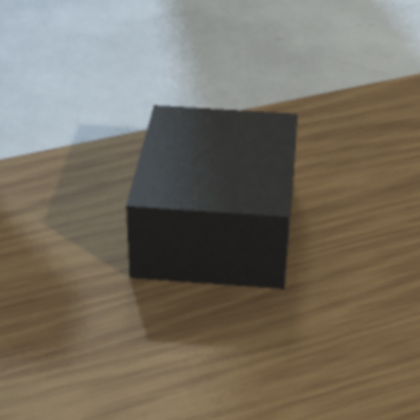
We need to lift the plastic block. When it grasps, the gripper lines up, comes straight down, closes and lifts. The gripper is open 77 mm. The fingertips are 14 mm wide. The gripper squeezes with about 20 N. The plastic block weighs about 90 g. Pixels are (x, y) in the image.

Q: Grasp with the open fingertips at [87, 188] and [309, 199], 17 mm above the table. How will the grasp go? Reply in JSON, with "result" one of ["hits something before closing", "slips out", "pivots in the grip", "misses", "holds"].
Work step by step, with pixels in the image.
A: Way in: clear.
The fingers overlap it by 13 mm from their tips.
Width at the pads: 52 mm
Once gripped, the pads press on it head-on.
Weight: about 90 g
Center of mass: [216, 193], 4 mm horizontally from the middle of where it's gripped
The pads can hold that.
Answer: {"result": "holds"}
